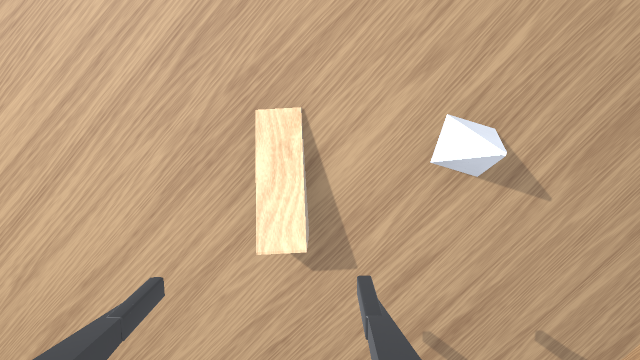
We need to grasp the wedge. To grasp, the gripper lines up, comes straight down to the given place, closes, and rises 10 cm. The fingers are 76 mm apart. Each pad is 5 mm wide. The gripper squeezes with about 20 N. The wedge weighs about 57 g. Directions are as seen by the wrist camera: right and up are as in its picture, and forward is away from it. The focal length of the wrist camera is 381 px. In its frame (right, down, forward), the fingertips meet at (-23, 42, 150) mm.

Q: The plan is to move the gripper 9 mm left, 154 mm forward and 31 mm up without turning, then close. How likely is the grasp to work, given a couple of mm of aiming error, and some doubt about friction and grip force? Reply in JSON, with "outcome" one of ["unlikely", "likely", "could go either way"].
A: {"outcome": "likely"}
